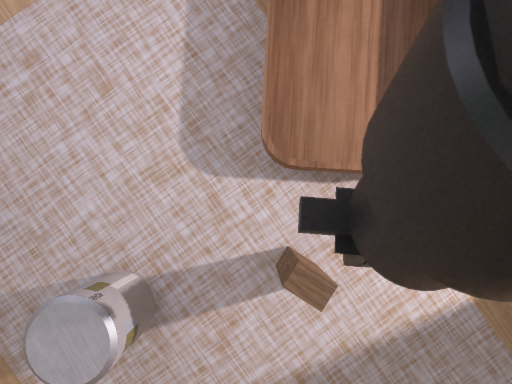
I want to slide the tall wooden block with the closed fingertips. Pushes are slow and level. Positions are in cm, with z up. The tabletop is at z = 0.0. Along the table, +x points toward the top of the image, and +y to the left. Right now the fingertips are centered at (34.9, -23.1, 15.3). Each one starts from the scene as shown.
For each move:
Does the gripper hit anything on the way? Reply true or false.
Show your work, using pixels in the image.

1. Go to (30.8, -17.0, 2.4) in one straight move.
Path of the gripper's tip: (356, 263) to (257, 291)
Height above the table: 15.3 cm to 2.4 cm
After 4.2 cm, a finger hits the tall wooden block at (314, 270).
Answer: true

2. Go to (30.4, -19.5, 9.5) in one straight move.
Path of the gripper's tip: (356, 263) to (290, 314)
Height above the table: 15.3 cm to 9.5 cm
After 5.1 cm, a finger hits the tall wooden block at (311, 293).
Answer: true

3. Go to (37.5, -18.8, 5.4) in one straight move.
Path of the gripper's tip: (356, 263) to (278, 217)
Height above the table: 15.3 cm to 5.4 cm
Nothing is in the way.
Answer: false

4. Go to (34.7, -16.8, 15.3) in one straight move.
Path of the gripper's tip: (356, 263) to (255, 267)
Height above the table: 15.3 cm to 15.3 cm
Nothing is in the way.
Answer: false

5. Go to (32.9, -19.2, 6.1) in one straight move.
Path of the gripper's tip: (356, 263) to (284, 274)
Height above the table: 15.3 cm to 6.1 cm
After 4.0 cm, a finger hits the tall wooden block at (313, 268).
Answer: true
